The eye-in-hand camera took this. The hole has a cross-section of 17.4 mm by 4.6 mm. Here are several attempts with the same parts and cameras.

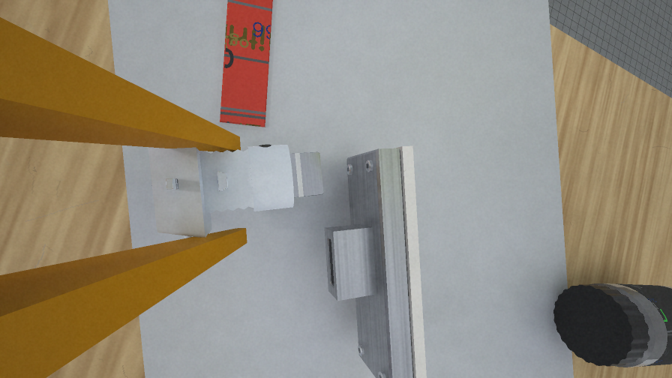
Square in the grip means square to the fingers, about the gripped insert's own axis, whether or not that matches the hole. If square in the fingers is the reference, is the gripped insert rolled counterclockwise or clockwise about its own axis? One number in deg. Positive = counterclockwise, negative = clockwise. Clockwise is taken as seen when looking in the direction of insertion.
0.0

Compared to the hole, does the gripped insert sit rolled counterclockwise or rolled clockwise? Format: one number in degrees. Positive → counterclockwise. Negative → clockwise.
0.1

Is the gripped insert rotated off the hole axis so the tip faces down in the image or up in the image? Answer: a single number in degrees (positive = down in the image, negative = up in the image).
-1.7
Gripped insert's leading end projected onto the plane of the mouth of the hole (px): [324, 173]

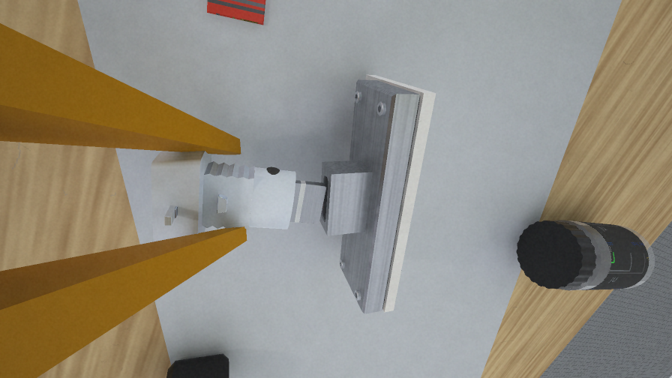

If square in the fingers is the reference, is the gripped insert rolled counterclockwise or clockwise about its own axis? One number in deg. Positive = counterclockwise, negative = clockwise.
-25.9

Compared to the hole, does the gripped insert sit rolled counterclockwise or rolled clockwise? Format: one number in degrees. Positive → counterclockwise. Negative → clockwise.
-0.7

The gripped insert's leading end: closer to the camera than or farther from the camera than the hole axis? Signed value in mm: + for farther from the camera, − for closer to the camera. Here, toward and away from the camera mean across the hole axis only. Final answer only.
-0.4

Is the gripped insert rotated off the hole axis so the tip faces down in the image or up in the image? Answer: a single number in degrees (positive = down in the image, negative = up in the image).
9.1
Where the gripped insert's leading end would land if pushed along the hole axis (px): [325, 203]

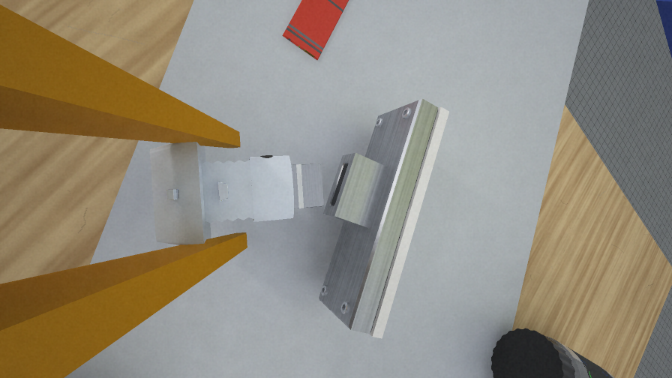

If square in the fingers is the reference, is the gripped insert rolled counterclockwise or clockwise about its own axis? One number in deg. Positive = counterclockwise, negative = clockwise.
0.0

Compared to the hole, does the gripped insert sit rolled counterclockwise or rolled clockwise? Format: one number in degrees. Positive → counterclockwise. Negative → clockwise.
0.0

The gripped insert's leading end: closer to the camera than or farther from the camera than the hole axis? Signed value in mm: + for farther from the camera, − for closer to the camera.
-2.1

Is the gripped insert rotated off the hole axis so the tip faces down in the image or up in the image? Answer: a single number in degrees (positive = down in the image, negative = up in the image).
-24.0
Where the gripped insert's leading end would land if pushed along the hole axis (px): [338, 191]

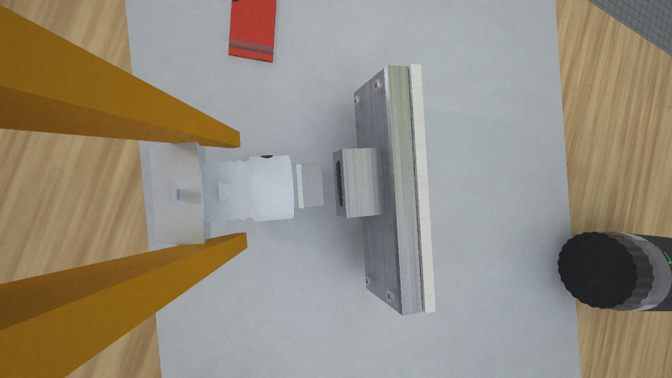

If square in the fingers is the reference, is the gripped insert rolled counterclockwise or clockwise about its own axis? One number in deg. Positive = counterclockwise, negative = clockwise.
0.0

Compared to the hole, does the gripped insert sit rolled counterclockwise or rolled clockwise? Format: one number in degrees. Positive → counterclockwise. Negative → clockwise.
0.0

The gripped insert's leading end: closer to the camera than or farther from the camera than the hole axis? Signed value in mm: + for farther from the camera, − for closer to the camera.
0.0

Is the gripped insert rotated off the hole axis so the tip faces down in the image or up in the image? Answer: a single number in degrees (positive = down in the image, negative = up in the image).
0.0
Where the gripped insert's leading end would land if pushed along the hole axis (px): [339, 183]

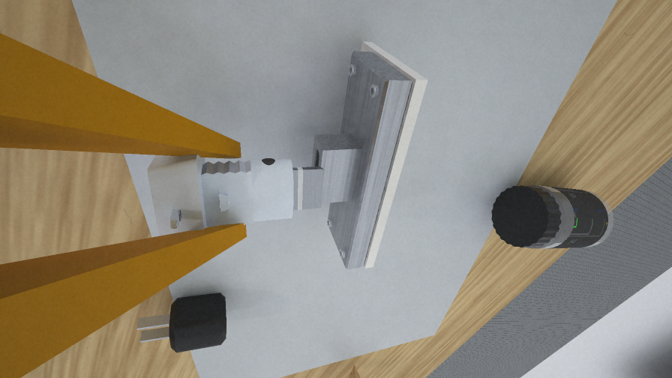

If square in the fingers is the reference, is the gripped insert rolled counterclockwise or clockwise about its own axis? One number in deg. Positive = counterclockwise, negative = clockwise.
-23.8

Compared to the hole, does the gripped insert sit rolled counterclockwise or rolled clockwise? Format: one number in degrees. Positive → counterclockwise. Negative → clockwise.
13.3

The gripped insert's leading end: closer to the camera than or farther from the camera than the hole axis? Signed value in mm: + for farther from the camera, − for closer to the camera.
-7.8

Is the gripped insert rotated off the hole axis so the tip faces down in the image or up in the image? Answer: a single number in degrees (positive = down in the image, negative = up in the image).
1.0
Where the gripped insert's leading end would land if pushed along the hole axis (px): [322, 187]

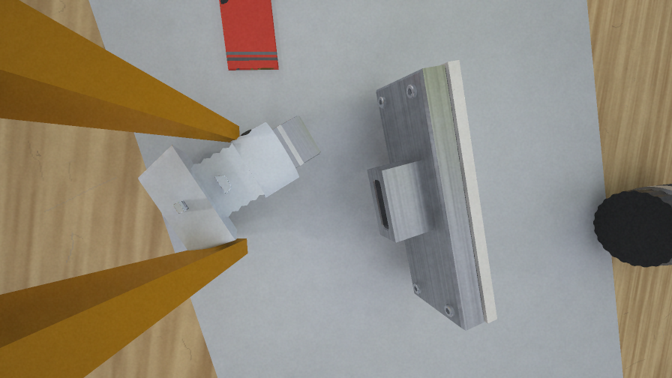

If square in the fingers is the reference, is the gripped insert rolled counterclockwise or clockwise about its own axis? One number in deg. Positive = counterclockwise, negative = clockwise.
-0.3

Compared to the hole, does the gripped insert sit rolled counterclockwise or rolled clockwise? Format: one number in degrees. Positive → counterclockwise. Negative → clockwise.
5.5

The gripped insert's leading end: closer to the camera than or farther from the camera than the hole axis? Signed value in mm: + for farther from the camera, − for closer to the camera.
12.1

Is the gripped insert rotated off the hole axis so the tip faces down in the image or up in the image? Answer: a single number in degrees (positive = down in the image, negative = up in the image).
-17.2
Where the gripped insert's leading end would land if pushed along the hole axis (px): [348, 126]

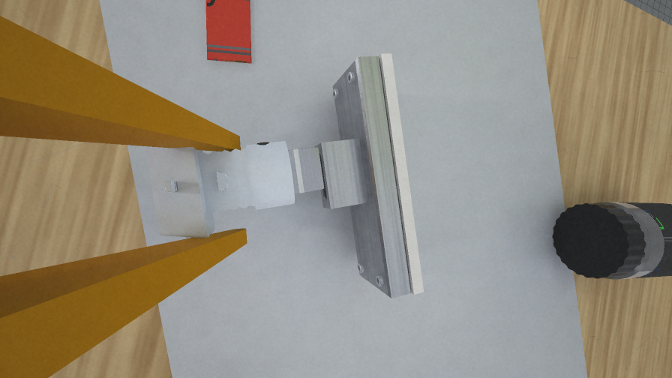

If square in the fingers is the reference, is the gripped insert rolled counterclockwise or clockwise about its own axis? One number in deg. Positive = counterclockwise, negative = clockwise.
-0.1

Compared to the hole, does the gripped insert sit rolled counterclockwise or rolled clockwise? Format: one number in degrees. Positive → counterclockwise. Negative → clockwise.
0.0

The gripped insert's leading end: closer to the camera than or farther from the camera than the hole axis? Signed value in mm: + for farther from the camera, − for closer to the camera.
-6.2

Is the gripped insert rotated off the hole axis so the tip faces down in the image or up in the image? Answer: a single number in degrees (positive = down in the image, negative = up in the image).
0.0
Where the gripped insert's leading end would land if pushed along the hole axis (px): [324, 167]
